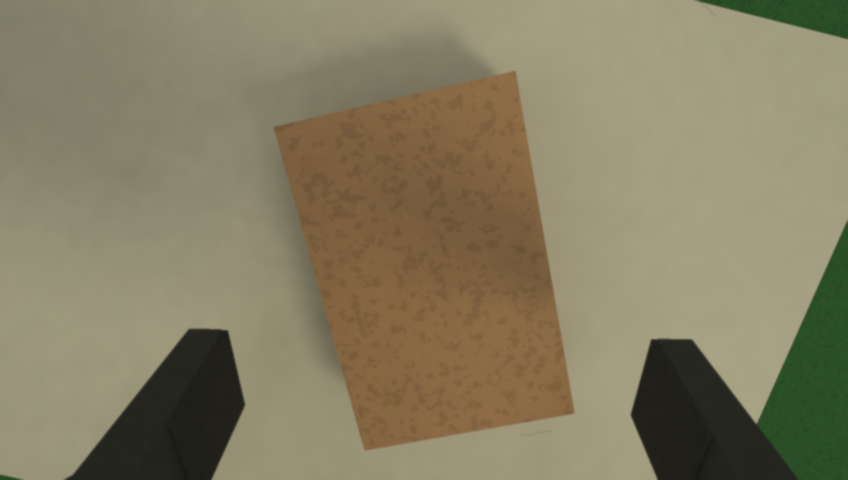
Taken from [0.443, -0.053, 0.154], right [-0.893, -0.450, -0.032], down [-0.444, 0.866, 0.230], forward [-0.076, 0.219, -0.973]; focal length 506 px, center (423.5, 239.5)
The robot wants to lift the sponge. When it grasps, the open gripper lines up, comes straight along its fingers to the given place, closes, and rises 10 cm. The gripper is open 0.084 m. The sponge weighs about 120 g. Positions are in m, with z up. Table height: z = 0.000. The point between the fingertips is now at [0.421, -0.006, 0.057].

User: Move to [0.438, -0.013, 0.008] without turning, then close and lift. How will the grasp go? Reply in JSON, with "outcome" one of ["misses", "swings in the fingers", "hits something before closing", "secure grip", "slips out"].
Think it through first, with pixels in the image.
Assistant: Open fingertips: [256, 249] and [537, 254]
Their height above the table: 0.008 m
Way in: a finger hits the sponge at [552, 327].
Answer: {"outcome": "hits something before closing"}
